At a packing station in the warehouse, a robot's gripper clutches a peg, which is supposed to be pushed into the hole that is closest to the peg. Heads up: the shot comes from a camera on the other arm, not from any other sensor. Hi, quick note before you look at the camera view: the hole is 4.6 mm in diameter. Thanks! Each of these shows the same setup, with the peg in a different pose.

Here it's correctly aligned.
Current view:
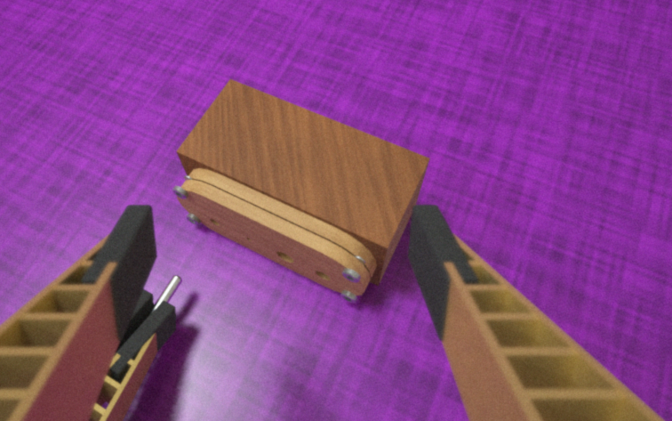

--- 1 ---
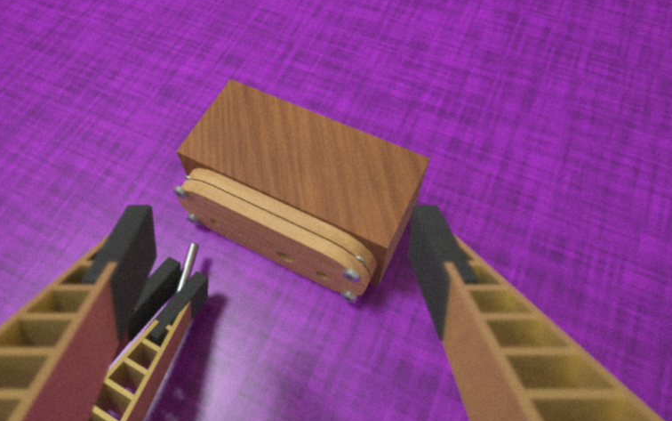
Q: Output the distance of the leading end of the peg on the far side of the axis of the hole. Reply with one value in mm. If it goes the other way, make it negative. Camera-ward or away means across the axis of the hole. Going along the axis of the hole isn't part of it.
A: 3.6
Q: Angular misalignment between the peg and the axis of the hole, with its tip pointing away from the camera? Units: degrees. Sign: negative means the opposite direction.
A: 8
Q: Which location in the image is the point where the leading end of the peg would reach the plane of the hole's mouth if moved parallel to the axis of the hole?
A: (209, 221)

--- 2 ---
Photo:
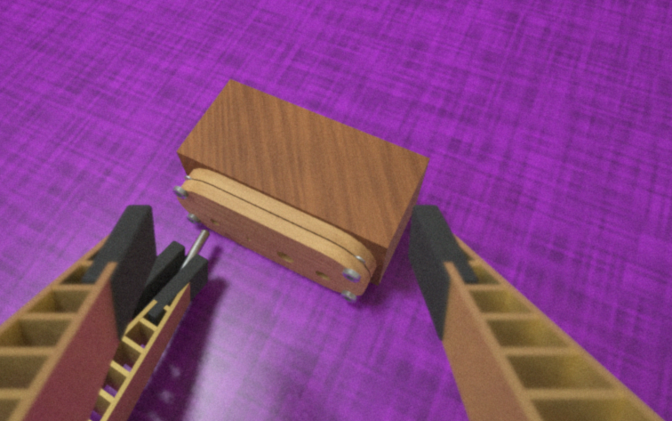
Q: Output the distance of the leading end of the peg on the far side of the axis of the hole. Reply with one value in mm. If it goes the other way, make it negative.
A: 2.7
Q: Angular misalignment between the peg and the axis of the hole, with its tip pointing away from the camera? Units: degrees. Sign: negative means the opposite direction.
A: 5
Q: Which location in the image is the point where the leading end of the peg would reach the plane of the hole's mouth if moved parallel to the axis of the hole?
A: (211, 222)

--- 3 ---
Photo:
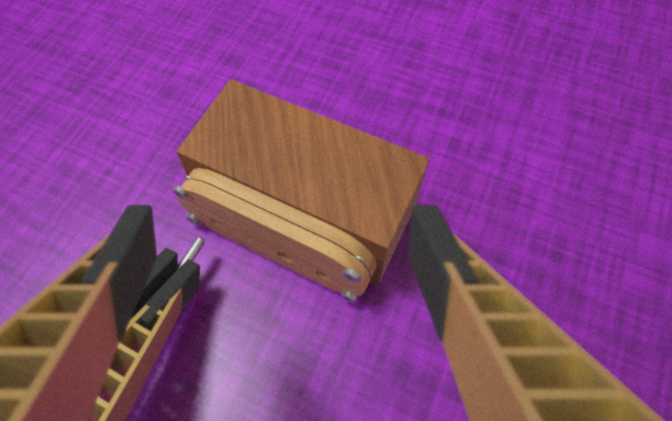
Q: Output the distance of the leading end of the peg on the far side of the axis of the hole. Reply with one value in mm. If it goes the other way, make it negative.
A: -1.3
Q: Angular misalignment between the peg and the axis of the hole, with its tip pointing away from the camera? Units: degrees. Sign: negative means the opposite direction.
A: 2
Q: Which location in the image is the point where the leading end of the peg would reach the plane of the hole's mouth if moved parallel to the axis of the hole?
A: (213, 220)

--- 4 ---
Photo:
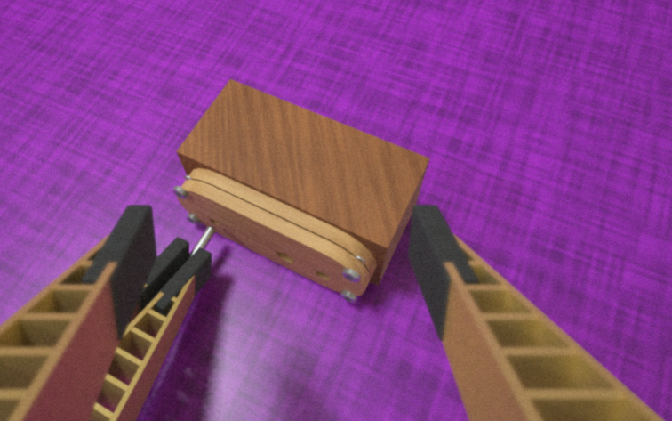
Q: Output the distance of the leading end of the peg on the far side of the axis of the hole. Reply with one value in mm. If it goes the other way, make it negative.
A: -1.1
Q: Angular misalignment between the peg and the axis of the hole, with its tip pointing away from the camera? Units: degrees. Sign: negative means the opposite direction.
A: 0
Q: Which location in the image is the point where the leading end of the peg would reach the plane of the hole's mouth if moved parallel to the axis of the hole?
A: (216, 222)

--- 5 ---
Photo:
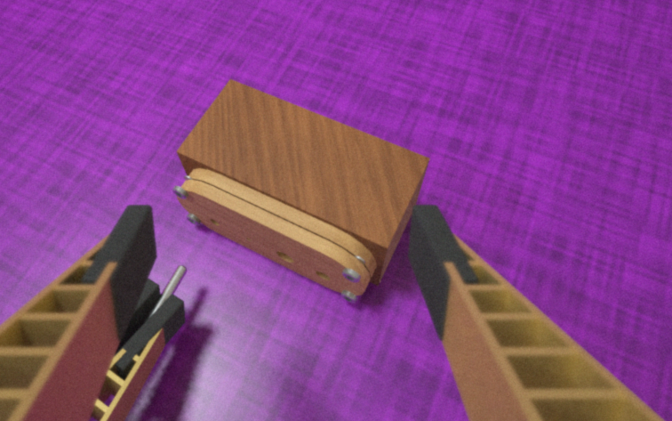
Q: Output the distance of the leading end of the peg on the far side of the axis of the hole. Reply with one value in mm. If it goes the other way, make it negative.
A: -3.5
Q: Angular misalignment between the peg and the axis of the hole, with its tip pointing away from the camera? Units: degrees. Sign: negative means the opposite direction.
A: 8
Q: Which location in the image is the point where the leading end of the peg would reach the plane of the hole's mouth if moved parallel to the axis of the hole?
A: (214, 219)

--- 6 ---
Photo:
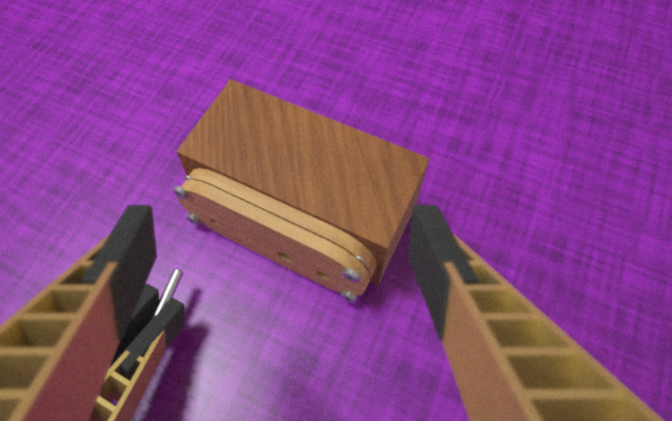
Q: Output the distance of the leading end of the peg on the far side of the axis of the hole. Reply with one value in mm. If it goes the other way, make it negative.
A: -1.1
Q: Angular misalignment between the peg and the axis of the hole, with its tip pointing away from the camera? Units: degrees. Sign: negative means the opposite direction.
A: 3
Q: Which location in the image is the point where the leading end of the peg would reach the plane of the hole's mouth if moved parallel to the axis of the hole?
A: (212, 219)
